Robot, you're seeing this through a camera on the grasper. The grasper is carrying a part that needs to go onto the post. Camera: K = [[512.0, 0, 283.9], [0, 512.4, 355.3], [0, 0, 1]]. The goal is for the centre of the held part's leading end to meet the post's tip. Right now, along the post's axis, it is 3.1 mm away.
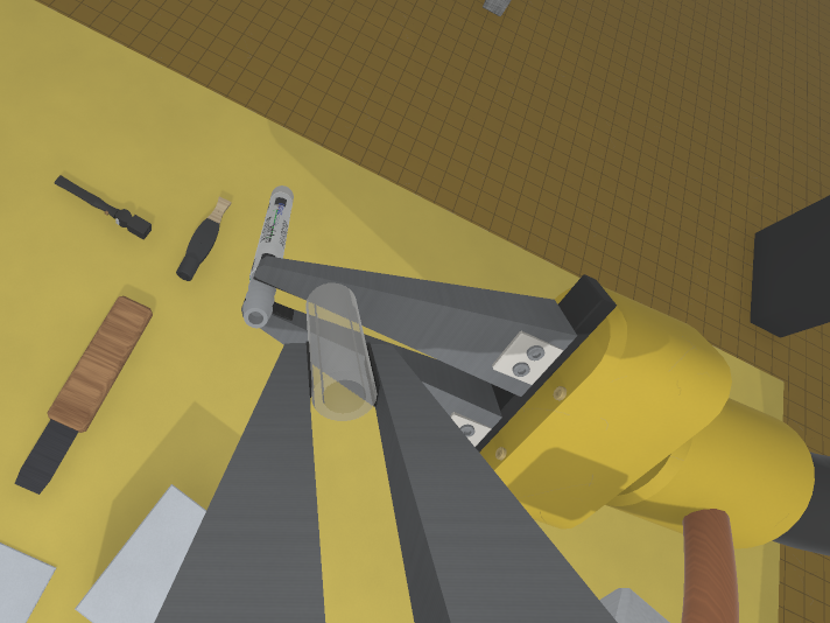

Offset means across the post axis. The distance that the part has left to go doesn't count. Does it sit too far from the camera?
No.
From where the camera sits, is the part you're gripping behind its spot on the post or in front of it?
In front
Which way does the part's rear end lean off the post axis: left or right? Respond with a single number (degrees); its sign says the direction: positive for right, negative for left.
4
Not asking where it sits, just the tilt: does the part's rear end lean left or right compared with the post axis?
Right
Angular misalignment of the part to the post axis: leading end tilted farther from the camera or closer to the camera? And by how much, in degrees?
Farther, 2°
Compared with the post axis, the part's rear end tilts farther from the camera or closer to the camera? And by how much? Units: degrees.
Closer, 2°
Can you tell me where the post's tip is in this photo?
x=255, y=318
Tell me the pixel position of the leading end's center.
x=331, y=305
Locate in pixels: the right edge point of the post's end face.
x=267, y=319
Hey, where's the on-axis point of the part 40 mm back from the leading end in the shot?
x=341, y=381
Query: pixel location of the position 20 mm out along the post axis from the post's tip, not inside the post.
x=248, y=352
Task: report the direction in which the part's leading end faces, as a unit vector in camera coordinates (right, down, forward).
[0.00, -0.58, 0.81]
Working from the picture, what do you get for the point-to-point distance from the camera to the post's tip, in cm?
17.6 cm
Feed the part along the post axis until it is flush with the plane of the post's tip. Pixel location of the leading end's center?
x=331, y=300
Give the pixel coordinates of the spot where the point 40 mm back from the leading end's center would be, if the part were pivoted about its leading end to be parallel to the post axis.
x=330, y=384
